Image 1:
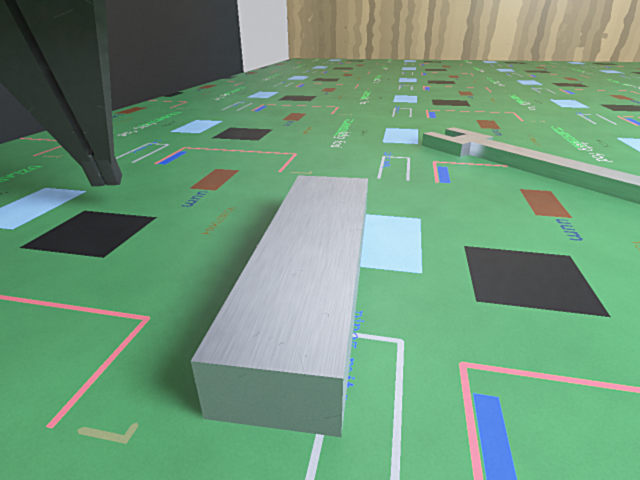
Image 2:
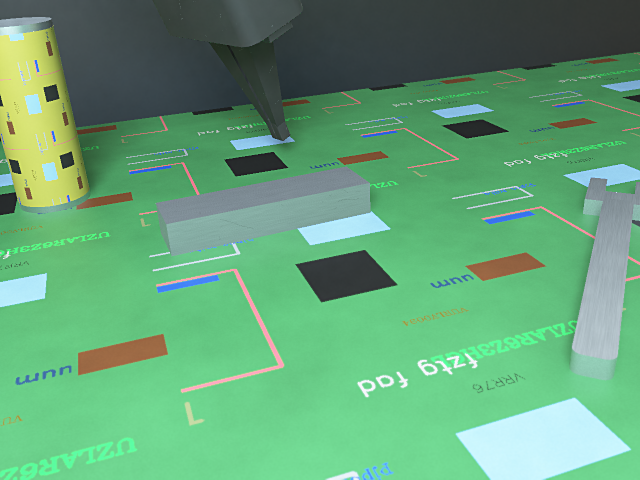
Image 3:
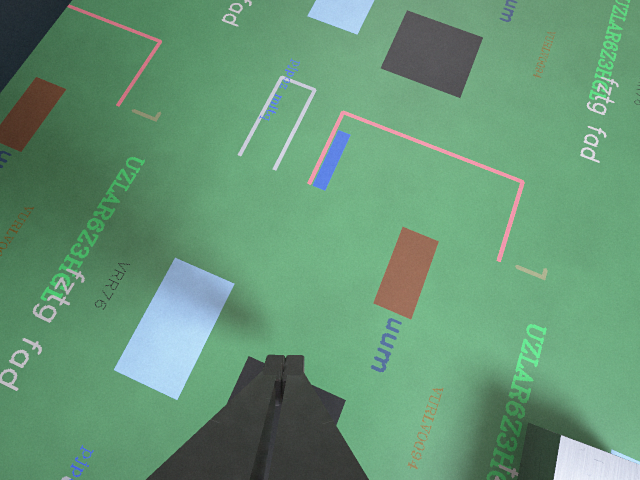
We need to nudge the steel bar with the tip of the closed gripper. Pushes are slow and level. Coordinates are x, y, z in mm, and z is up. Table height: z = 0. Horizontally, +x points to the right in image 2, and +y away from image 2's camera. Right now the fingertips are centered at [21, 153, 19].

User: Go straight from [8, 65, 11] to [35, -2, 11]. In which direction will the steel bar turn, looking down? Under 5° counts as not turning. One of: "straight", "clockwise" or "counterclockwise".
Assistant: clockwise
